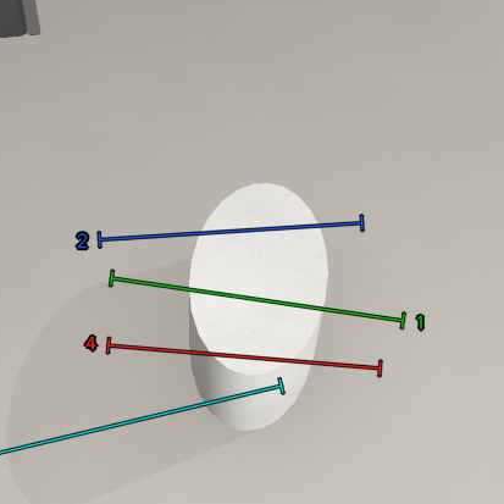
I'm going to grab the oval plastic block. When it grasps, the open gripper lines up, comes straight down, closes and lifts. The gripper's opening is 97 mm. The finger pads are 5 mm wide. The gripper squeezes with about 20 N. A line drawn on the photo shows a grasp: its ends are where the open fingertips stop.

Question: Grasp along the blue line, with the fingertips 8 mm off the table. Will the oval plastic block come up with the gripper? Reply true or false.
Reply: false
